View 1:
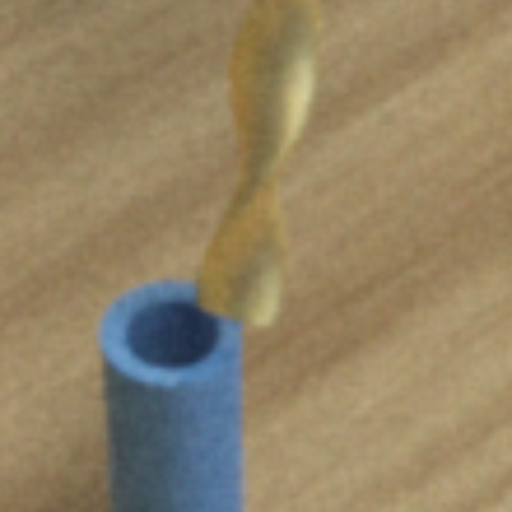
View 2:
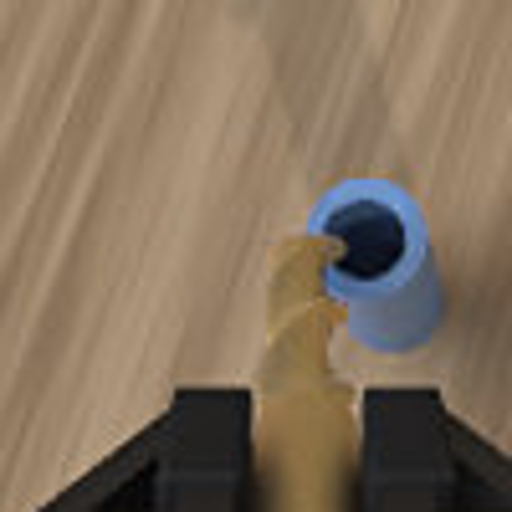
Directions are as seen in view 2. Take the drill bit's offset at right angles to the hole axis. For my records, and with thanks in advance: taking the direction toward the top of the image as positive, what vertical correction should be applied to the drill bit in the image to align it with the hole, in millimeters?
+1.8 mm

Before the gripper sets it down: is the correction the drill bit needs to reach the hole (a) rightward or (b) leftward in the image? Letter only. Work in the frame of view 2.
a

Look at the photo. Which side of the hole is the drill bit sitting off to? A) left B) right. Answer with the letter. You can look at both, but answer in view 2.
A

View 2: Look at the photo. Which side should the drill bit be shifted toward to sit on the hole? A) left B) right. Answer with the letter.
B

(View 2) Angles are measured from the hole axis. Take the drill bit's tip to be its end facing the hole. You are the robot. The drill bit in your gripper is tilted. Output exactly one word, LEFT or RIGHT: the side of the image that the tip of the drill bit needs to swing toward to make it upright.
RIGHT

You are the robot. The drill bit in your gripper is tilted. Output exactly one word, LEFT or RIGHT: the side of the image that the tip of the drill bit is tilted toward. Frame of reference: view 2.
LEFT

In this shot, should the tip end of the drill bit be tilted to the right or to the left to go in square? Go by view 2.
It should be tilted to the right.

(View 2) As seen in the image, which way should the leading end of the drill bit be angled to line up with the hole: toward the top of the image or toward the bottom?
bottom
